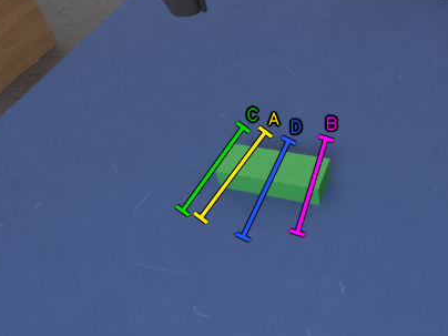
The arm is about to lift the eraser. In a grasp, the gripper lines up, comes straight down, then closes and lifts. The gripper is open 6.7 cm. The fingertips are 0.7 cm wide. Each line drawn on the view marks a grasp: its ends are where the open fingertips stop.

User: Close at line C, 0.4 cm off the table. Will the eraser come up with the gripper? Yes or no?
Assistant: No
